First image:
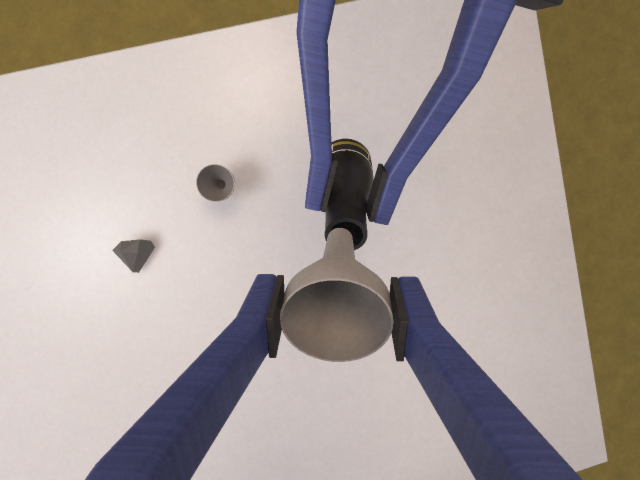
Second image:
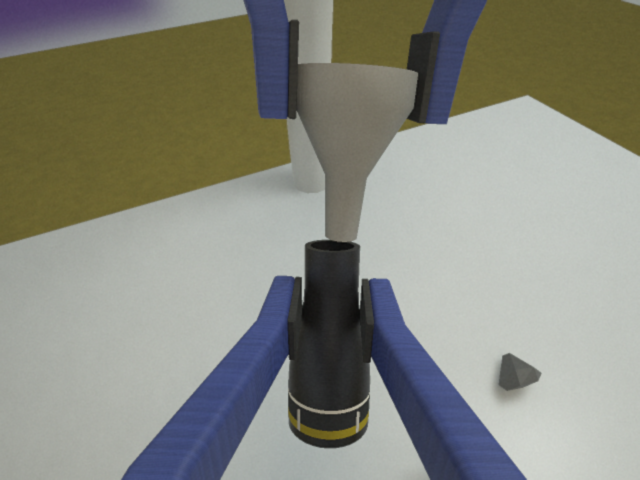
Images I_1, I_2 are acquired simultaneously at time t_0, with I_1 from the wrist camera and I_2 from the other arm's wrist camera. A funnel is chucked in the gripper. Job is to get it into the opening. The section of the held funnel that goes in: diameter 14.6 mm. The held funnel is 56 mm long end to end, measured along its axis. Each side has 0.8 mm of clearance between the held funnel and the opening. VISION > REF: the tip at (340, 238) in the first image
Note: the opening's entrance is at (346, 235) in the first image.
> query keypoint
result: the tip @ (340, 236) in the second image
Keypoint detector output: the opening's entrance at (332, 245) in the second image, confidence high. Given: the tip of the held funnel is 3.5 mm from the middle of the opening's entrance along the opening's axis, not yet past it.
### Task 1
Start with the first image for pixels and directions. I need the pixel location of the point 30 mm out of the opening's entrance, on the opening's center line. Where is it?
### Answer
(346, 279)
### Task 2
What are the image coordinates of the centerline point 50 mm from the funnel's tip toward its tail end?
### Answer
(336, 312)
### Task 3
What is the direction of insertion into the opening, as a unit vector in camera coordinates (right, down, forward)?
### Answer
[0.04, -0.63, 0.78]
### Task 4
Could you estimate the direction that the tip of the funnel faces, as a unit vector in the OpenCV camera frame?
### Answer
[0.07, -0.53, 0.84]
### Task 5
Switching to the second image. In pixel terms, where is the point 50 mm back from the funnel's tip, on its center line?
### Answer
(353, 90)
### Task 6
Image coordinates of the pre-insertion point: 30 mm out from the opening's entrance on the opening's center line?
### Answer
(334, 162)
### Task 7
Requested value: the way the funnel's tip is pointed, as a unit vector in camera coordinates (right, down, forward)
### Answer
[-0.06, 0.94, 0.33]
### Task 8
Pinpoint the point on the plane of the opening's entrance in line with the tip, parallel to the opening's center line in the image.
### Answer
(340, 245)
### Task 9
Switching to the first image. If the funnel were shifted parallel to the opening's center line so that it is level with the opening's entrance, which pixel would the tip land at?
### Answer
(340, 234)
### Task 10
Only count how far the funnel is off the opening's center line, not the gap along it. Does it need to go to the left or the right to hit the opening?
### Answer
right
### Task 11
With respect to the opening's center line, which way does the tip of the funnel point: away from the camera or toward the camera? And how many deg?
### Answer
Away, 7 degrees
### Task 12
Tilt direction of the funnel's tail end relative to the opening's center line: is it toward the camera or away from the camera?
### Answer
Toward
